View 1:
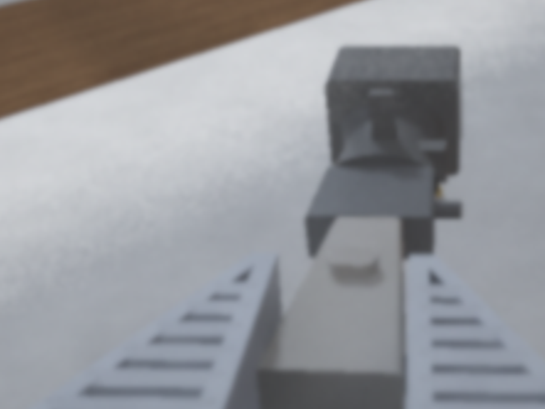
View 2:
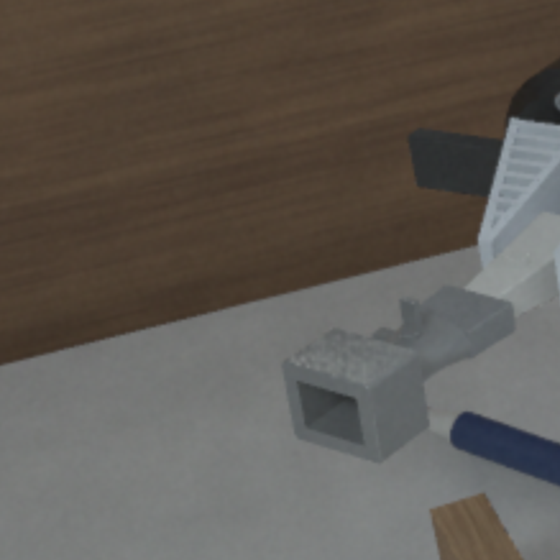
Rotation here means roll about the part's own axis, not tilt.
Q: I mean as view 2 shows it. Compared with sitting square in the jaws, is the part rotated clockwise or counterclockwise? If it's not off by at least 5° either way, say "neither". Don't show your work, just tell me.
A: neither

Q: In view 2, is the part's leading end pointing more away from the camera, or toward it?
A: toward

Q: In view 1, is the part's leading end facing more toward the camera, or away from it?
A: away
